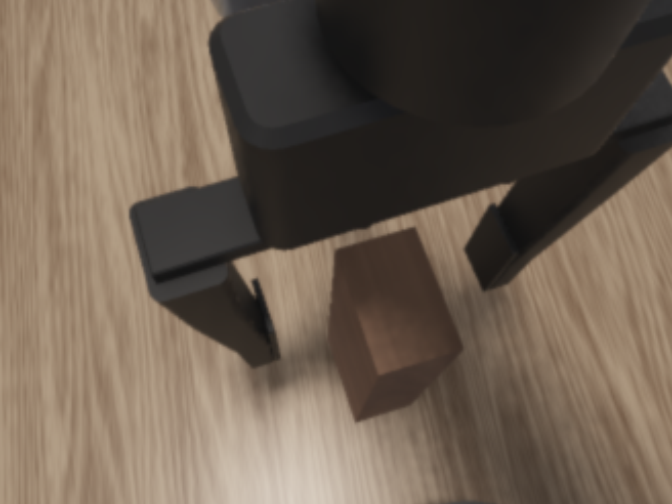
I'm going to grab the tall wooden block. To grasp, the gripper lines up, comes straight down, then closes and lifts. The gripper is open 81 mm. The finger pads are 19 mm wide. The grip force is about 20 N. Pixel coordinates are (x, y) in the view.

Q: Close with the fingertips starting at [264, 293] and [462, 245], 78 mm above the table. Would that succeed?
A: Yes
